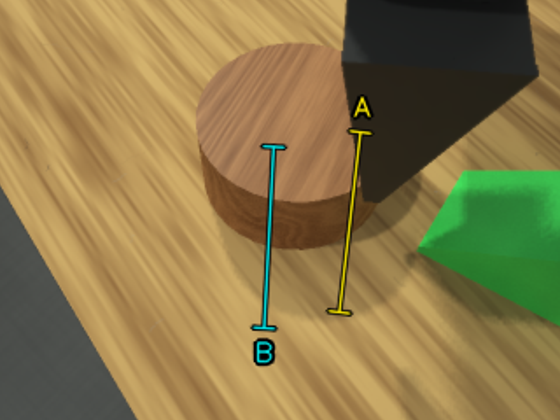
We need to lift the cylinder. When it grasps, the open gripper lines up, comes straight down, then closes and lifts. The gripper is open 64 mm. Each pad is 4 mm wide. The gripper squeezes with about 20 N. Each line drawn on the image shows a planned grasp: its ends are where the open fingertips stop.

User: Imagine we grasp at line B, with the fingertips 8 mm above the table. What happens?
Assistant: A finger hits the cylinder on the way in.
